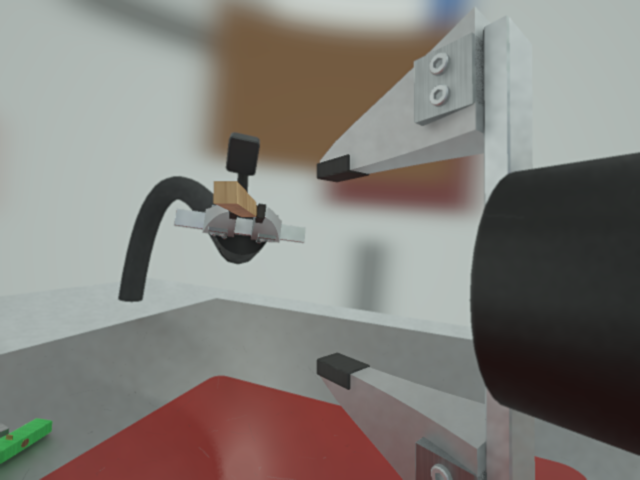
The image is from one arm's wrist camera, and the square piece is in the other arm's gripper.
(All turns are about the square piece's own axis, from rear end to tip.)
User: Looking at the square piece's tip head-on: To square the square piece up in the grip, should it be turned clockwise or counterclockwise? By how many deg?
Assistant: 9° clockwise
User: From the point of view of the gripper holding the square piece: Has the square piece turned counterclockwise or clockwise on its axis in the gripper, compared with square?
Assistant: clockwise
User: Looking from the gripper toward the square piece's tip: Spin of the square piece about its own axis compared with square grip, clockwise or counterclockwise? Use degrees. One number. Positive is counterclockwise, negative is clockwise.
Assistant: -9
